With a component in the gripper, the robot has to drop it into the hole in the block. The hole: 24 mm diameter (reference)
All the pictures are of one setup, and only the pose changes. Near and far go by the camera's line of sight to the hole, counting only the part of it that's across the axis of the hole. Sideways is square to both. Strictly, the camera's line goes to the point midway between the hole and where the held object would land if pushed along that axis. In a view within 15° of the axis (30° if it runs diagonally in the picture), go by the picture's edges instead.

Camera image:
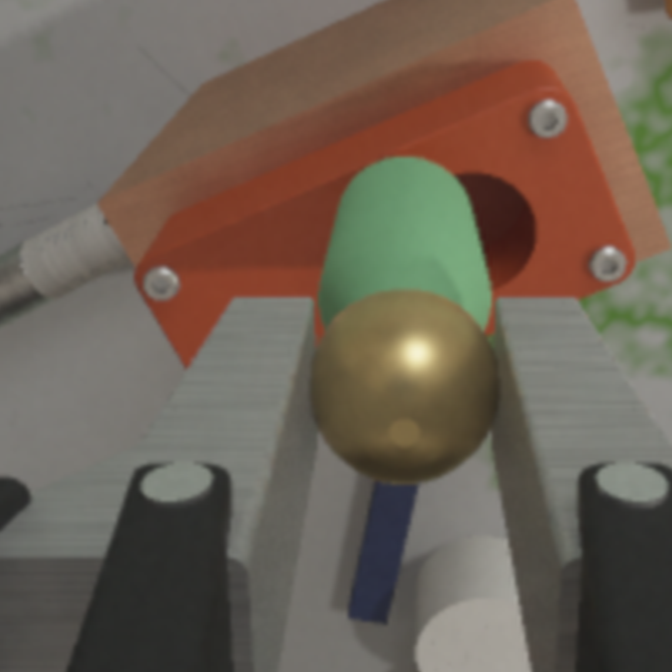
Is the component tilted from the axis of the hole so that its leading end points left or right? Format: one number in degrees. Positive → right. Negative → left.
-1

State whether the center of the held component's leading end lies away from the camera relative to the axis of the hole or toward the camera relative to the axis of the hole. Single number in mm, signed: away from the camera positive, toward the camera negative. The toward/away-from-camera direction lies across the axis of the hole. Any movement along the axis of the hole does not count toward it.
-7.1
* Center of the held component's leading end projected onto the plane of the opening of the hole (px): (404, 203)

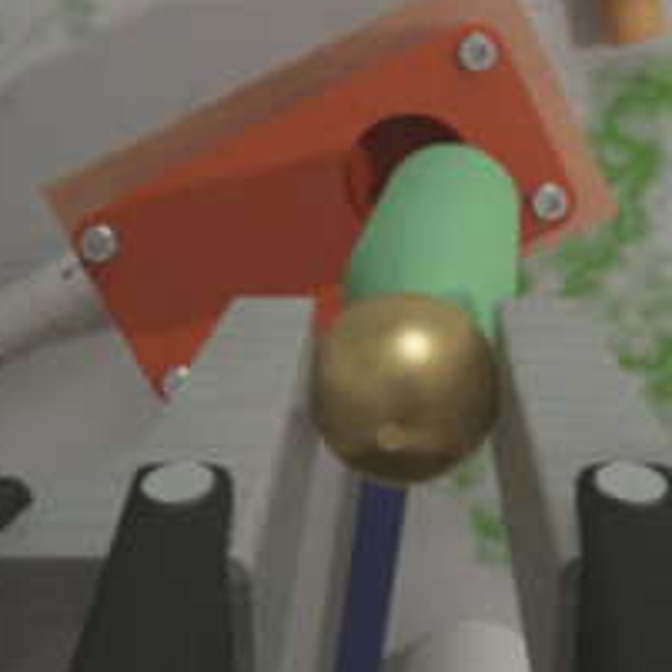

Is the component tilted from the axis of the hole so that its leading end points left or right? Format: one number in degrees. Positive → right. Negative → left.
8

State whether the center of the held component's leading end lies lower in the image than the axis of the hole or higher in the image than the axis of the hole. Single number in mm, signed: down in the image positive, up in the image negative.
3.4
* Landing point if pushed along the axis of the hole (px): (446, 196)

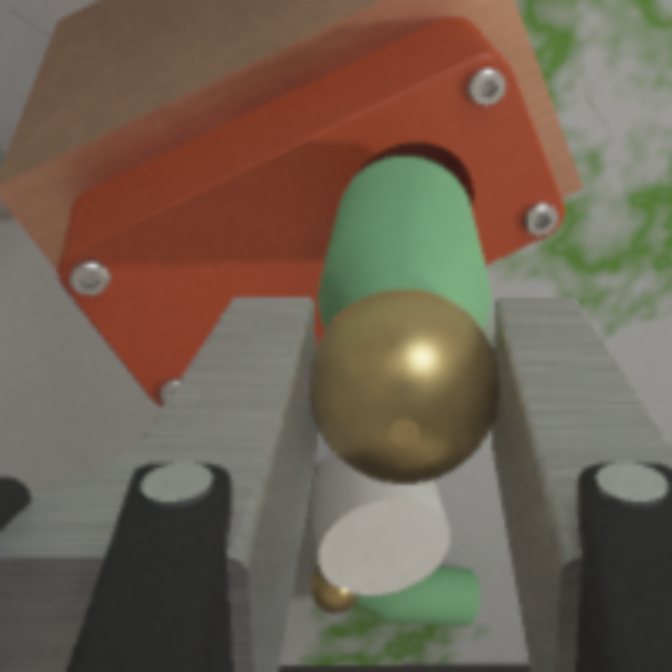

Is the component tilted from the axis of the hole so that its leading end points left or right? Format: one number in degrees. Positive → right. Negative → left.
6

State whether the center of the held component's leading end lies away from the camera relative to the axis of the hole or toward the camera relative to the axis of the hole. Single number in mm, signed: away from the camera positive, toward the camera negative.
-3.0
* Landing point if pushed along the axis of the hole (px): (392, 194)

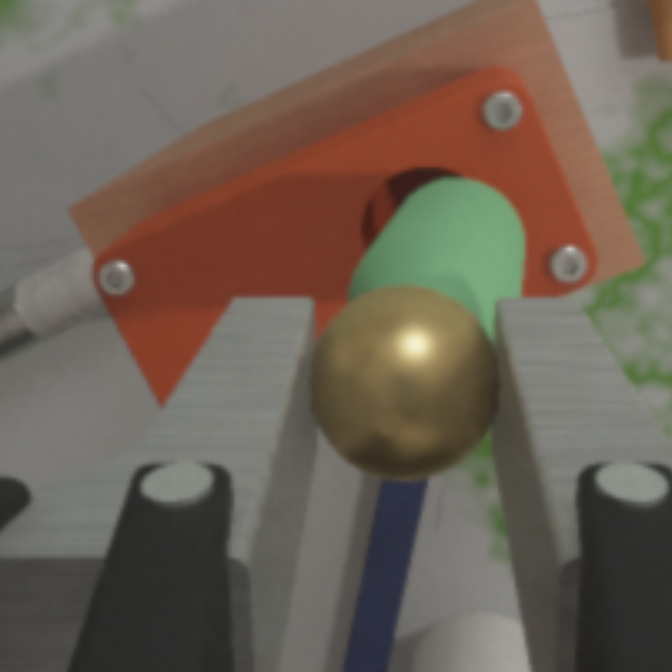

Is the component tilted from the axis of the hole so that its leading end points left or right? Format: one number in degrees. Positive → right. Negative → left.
6

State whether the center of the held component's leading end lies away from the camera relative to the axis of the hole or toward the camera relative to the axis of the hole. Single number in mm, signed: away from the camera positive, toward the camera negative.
-0.3
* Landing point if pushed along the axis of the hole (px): (457, 231)

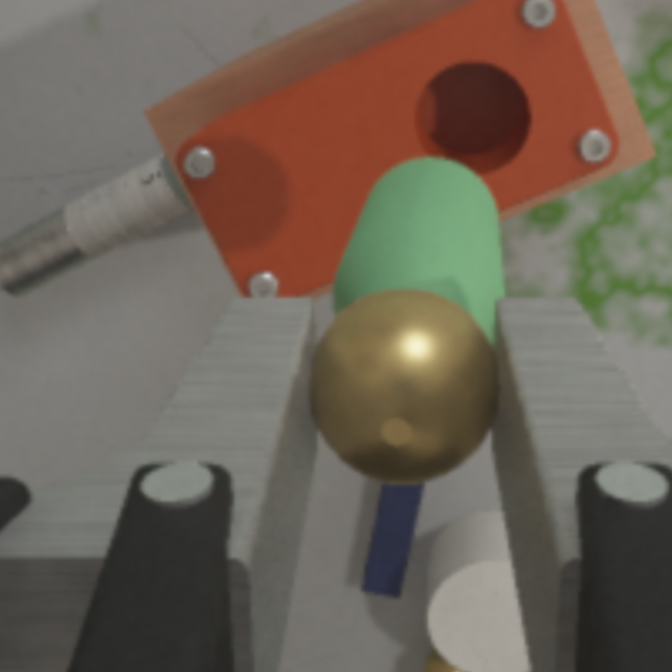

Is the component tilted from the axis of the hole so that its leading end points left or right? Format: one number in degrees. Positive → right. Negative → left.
2

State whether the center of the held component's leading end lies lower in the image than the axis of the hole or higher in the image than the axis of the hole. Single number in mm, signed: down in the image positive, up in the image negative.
10.9
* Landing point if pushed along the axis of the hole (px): (431, 170)

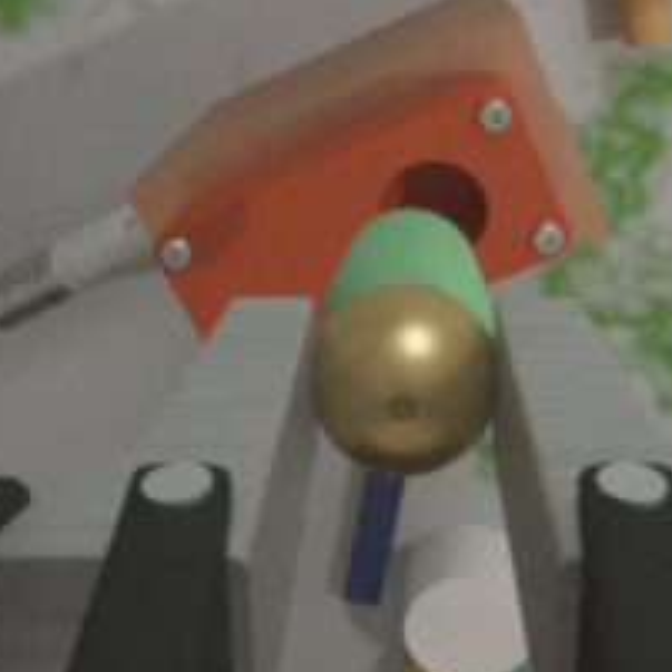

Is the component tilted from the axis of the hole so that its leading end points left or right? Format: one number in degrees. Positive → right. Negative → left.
0

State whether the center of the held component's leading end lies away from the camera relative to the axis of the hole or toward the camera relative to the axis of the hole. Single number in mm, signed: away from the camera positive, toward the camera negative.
-3.7
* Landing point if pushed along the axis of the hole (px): (412, 197)

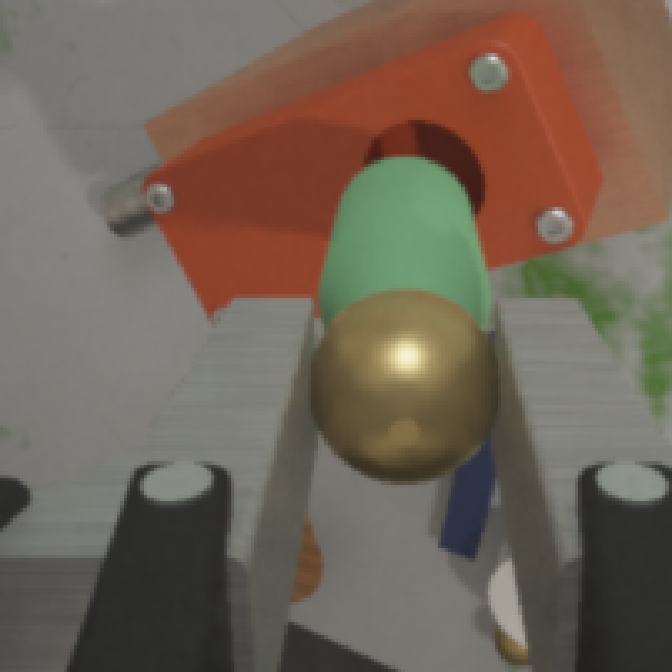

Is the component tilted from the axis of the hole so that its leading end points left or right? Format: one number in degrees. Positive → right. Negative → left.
-18

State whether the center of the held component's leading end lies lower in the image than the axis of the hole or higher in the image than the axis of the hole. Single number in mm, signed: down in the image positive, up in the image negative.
0.5
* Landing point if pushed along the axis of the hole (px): (433, 185)
